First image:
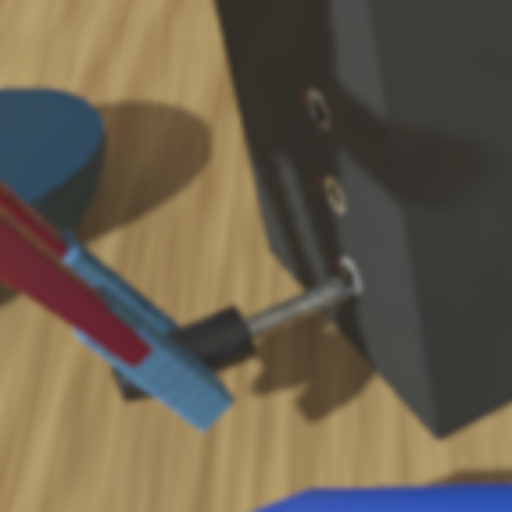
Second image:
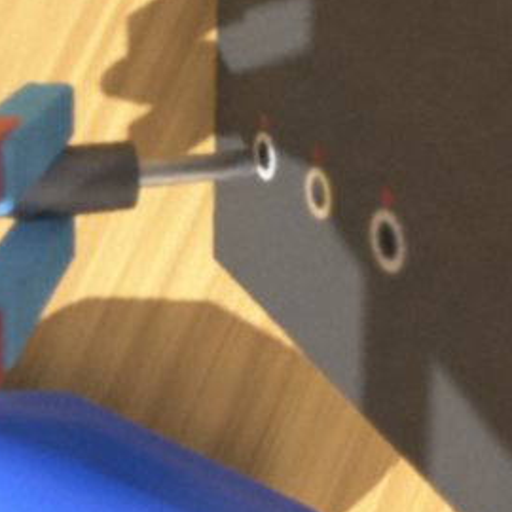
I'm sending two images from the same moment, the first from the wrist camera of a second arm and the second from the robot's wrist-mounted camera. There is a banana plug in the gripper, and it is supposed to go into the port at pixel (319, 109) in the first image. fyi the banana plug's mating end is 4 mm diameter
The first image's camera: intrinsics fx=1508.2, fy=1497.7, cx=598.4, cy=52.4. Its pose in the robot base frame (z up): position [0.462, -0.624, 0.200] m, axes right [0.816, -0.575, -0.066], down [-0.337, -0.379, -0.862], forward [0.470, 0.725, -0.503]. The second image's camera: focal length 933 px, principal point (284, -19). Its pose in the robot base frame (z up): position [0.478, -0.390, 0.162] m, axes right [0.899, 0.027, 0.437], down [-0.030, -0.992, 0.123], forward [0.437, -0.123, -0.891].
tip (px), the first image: (345, 286)
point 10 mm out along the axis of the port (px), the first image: (260, 132)
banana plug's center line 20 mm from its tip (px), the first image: (232, 336)
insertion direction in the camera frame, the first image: [0.82, -0.34, 0.47]
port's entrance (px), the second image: (387, 240)
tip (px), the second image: (251, 162)
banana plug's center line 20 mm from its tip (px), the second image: (115, 175)
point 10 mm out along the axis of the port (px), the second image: (308, 254)
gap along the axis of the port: 1.7 mm
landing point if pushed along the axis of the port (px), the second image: (261, 161)
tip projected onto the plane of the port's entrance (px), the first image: (354, 282)
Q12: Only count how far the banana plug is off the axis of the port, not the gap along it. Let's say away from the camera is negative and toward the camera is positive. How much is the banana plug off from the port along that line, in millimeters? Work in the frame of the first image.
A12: -19.1 mm
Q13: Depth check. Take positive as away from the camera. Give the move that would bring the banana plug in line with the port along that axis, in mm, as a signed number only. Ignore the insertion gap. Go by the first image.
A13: -19.1
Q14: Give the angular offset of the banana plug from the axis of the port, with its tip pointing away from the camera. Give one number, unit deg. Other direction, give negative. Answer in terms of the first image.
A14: -1
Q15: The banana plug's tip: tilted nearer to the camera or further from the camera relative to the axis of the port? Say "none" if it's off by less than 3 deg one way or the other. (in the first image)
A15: none
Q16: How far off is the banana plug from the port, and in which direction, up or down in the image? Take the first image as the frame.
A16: 28.1 mm down
